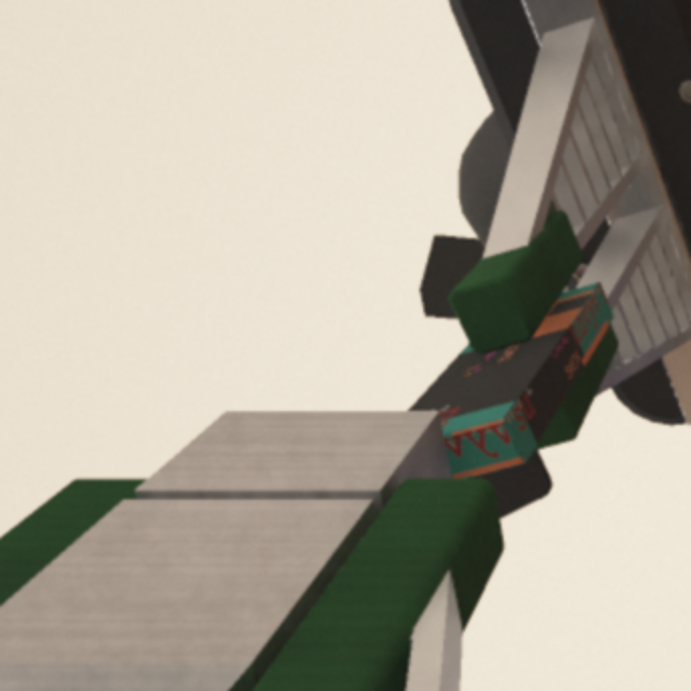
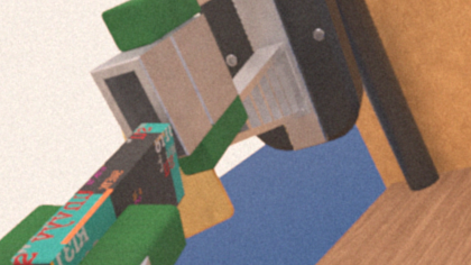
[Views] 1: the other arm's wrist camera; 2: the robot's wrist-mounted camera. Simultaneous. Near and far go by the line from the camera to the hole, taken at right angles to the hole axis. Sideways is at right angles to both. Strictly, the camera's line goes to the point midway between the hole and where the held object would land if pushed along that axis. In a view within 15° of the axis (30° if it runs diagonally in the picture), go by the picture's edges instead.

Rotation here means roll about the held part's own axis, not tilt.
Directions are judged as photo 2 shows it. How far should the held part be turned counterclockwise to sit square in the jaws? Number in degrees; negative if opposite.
0
